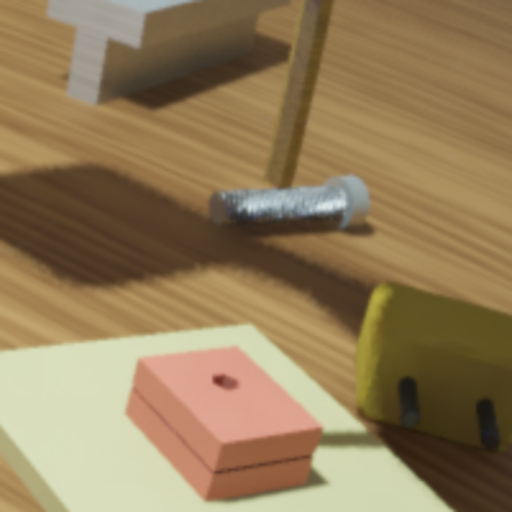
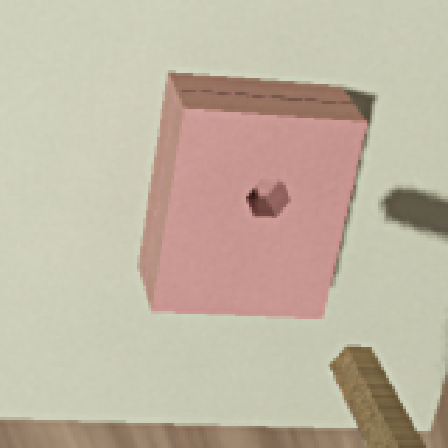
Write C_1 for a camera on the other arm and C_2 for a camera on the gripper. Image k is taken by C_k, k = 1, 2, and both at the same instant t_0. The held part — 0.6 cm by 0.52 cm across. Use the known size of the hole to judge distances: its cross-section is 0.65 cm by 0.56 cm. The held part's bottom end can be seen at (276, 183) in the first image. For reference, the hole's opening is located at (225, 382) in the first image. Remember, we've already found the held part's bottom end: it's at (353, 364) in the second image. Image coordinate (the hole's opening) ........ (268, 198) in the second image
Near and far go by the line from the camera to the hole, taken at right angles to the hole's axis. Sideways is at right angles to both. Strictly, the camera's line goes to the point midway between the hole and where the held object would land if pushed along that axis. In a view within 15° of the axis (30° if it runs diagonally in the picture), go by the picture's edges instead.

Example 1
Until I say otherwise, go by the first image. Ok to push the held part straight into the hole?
Yes. It's lined up and straight, so guide it straight in.
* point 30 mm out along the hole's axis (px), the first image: (261, 247)
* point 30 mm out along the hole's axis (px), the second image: (323, 306)
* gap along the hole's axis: 43.3 mm
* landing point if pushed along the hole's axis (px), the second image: (268, 198)
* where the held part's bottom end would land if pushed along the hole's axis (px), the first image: (225, 382)
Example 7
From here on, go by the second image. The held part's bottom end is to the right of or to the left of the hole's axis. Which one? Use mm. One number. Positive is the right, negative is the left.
0.1
